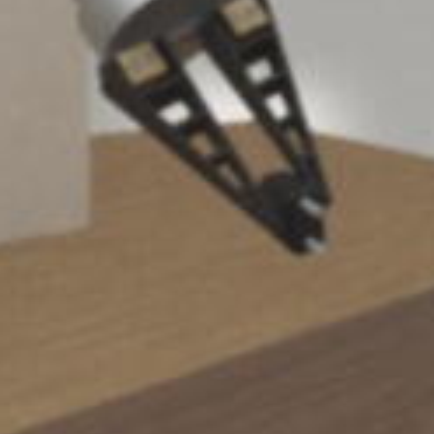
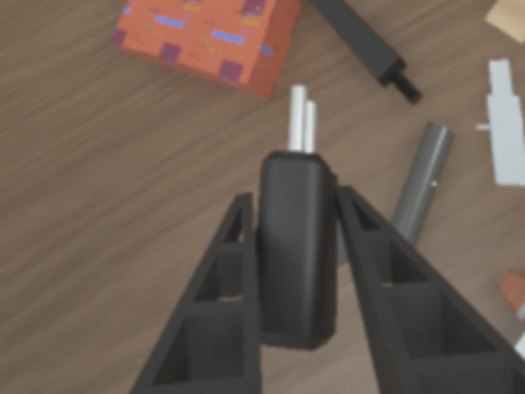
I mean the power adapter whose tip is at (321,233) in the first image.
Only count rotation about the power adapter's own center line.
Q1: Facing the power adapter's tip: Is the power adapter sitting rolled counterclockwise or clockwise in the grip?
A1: Clockwise

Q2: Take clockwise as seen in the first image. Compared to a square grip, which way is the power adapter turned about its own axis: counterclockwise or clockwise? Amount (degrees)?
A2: 13.2 deg clockwise

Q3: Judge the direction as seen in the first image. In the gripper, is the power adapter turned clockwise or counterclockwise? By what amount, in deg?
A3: 13.2 deg clockwise
